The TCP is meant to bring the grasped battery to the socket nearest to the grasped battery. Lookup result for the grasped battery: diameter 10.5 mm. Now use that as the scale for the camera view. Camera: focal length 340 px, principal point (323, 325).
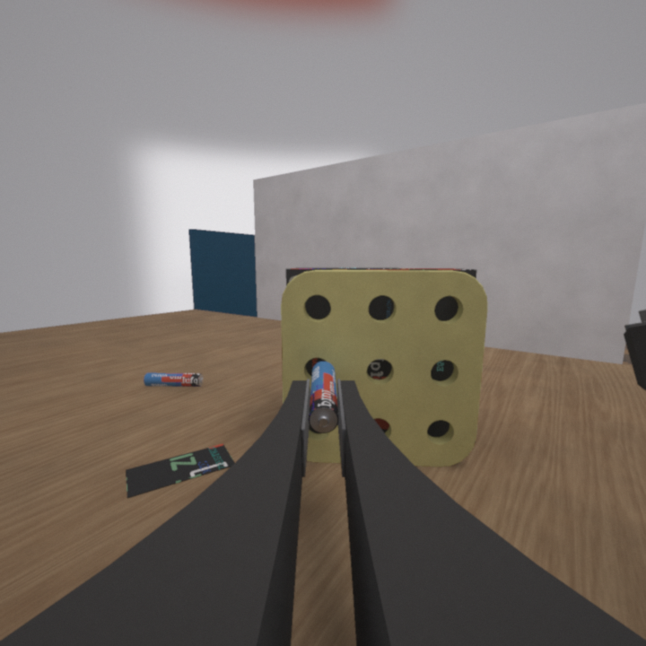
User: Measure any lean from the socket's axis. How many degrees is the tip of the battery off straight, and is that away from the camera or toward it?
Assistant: 3°, toward the camera

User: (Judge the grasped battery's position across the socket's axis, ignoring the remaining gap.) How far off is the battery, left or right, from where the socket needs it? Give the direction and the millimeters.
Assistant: 3 mm right

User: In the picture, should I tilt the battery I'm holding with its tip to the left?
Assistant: No
